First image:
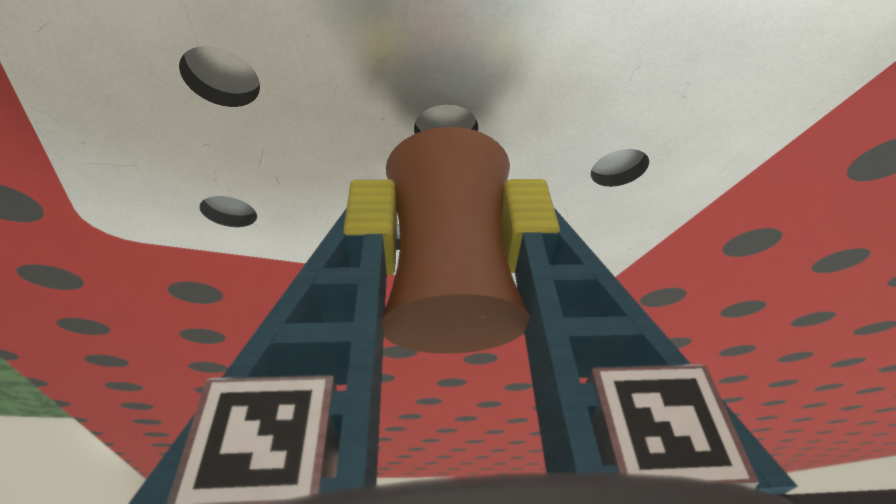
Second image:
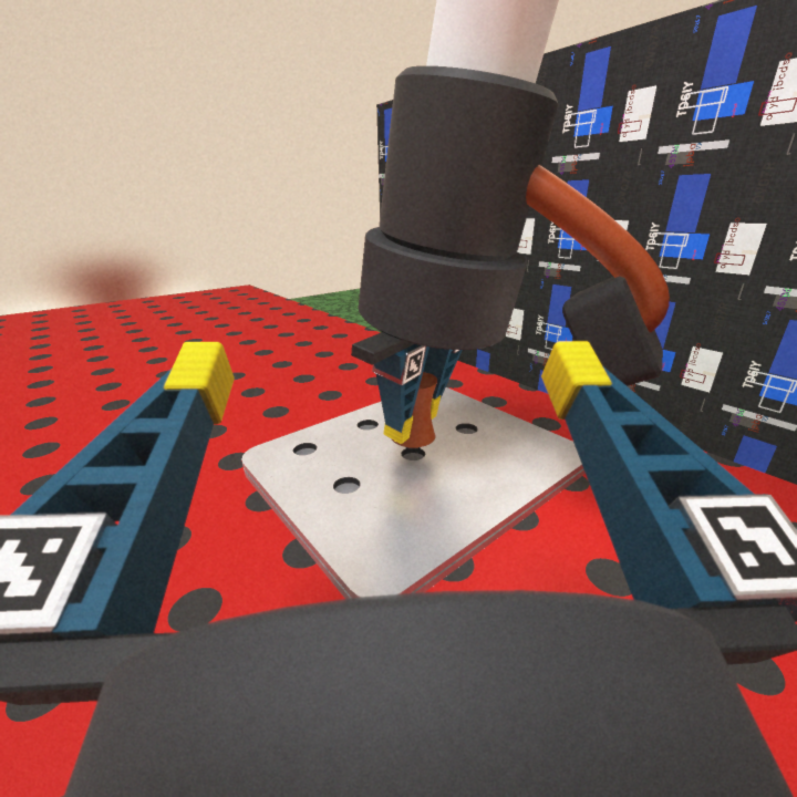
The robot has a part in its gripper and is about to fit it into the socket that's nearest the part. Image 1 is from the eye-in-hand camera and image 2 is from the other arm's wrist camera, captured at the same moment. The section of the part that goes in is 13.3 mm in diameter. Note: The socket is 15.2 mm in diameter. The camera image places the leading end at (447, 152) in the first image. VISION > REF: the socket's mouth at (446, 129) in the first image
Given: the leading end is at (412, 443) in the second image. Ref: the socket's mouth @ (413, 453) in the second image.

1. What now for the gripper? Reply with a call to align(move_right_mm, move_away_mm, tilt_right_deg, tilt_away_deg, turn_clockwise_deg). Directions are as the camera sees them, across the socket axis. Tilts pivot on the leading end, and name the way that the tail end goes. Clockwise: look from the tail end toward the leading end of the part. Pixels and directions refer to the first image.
align(0.0, -0.2, 0, 0, 0)
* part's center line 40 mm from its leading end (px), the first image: (454, 314)
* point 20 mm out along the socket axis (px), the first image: (449, 197)
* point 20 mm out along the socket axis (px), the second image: (413, 425)
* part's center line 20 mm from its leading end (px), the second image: (413, 414)
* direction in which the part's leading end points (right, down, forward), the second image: [0.01, 0.90, 0.43]
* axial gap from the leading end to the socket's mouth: 7 mm
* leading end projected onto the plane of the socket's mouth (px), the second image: (412, 453)
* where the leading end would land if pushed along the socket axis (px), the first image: (446, 130)
